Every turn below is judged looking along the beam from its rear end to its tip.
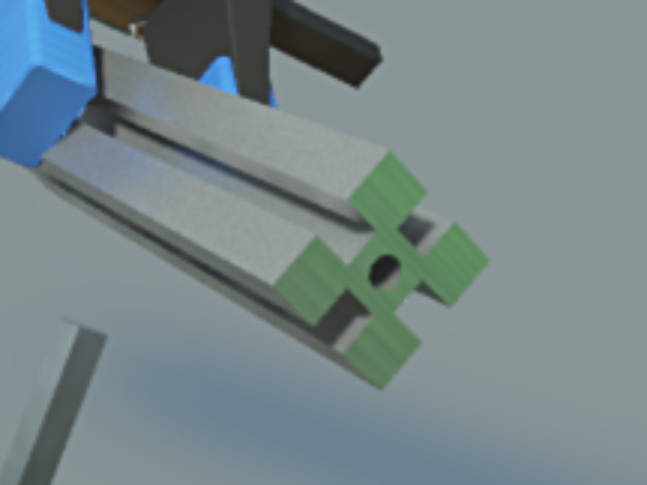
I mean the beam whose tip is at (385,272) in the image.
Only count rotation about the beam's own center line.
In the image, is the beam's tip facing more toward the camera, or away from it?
Toward
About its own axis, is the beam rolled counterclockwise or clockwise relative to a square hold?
Counterclockwise
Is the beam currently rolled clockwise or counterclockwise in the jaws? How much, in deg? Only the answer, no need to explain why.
Counterclockwise, 20°
